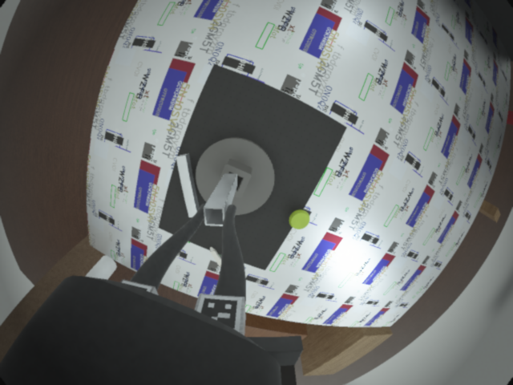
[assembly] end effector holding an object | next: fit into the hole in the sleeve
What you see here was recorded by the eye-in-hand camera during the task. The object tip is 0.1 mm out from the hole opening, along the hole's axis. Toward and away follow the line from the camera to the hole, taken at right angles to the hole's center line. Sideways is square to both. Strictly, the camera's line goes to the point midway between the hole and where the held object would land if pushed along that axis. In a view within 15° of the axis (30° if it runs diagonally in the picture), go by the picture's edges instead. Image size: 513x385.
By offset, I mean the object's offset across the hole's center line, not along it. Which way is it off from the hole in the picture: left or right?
Left

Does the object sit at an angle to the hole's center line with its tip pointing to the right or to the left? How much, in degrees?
0 degrees

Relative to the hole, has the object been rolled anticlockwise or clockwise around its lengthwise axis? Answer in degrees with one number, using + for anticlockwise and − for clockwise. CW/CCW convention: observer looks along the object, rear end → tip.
23

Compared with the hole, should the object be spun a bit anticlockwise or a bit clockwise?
clockwise

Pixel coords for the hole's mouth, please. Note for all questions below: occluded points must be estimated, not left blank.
[233, 181]

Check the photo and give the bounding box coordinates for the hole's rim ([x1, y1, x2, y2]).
[224, 172, 243, 190]

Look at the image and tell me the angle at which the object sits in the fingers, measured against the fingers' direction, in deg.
0

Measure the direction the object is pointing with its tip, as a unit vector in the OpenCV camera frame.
[0.01, -0.35, 0.94]

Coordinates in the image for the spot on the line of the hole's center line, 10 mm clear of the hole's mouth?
[232, 184]

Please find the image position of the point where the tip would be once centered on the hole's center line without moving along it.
[233, 181]

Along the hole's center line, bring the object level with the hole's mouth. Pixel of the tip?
[230, 179]
